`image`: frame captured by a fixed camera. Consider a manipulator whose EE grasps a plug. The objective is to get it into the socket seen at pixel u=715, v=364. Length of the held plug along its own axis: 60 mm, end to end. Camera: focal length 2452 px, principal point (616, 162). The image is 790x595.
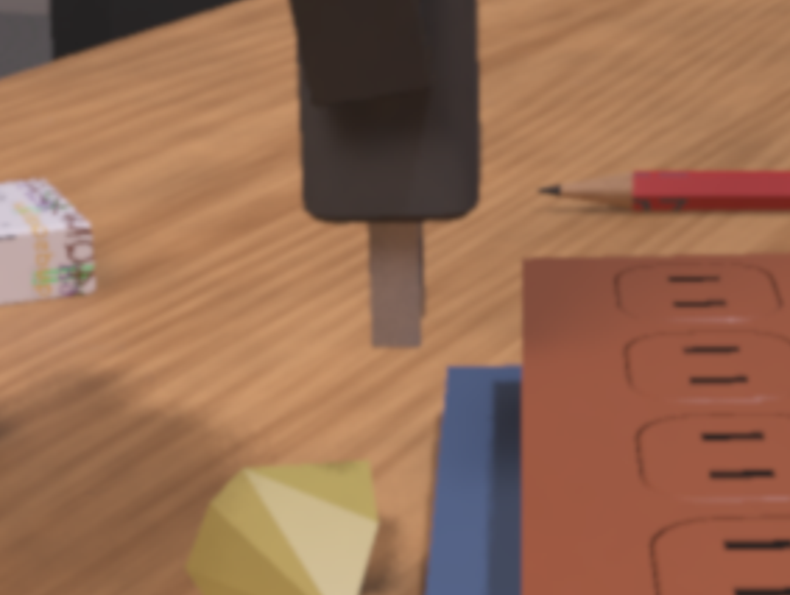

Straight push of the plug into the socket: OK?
Not yet. Shift the plug 41 mm right. Then guide it straight in.
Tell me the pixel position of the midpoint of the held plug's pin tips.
(399, 332)
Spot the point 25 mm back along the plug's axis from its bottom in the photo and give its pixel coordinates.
(393, 145)
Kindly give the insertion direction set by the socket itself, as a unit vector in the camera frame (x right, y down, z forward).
[0.01, 0.97, 0.23]
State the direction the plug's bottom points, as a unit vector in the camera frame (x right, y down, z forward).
[0.01, 0.97, 0.23]
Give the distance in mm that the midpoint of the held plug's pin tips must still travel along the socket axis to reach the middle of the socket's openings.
5 mm
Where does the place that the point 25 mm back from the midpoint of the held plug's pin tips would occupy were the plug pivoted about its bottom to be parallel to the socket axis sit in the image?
(393, 145)
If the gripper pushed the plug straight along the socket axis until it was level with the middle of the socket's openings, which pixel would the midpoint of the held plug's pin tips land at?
(400, 371)
